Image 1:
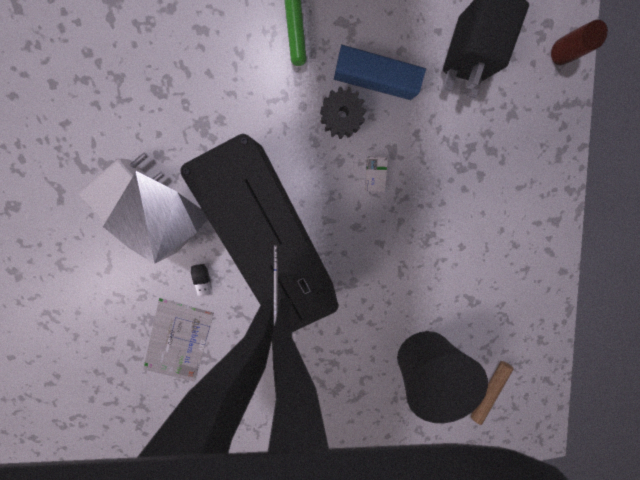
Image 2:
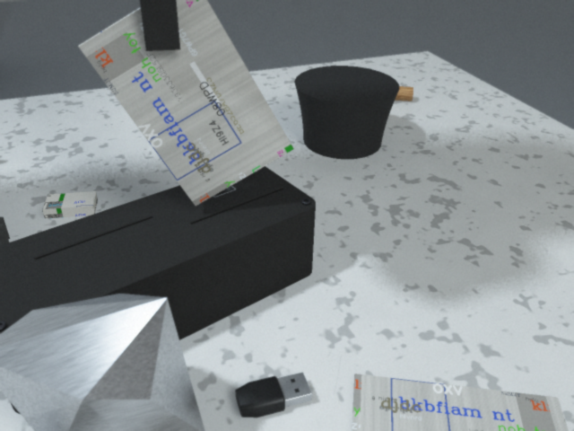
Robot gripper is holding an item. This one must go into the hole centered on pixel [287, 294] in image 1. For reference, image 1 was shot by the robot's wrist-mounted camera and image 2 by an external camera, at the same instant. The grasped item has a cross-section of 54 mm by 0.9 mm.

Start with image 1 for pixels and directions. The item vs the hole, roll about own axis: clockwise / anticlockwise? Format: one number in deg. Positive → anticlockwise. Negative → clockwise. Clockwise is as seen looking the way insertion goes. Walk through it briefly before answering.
Across its tip, its midline runs from (277,273) to (277,344)
Matched to the hole, that would run from (262,277) to (293,339)
So it's rolled about 26° clockwise
Answer: -26

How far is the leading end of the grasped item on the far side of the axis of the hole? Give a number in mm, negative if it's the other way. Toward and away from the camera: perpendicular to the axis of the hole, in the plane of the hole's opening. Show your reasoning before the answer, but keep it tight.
Image 1: tip at (277,308), hole at (287,294)
Image 2: tip at (244,177), hole at (239,204)
Let g be the gap along the axis, d the offset away from image 1's camera, and s the offset to the right in image 1
s ≈ -5.0 mm
In image 1 it looks 10.9 mm out along the axis: 0.44 g + 0.9 d + 0.02 s = 10.9
In image 2 it looks 12.5 mm out along the axis: 0.84 g - 0.06 d + 0.54 s = 12.5
Solving: g = 18.3 mm, d = 3.3 mm
Answer: 3.3

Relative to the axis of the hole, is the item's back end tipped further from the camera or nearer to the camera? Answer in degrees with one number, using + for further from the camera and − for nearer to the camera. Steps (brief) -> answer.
Tip at (277,308)
50 mm back along its center line: (276,308)
If it were straight, that would be at (266,353)
The difference has a component of 39.2 px nearer to the camera
At about 1.61 px/mm, that's 39.2 / 1.61 = 24.3 mm
Its back end leans asin(24.3 / 50) = 29° that way, so its tip points further from the camera
Answer: -29
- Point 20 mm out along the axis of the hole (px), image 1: (284,306)
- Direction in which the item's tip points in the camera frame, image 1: [-0.15, 0.26, 0.95]
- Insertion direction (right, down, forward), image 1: [-0.05, -0.23, 0.97]
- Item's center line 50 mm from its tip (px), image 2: (185,87)
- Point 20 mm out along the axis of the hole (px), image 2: (238,169)
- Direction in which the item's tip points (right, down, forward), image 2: [0.47, 0.74, 0.48]
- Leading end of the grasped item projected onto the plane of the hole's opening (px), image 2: (245,210)
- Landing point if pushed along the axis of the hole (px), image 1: (280,296)

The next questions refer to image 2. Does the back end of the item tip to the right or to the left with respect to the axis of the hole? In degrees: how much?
Left, 29°

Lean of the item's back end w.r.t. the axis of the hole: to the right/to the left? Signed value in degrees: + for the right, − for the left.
-29
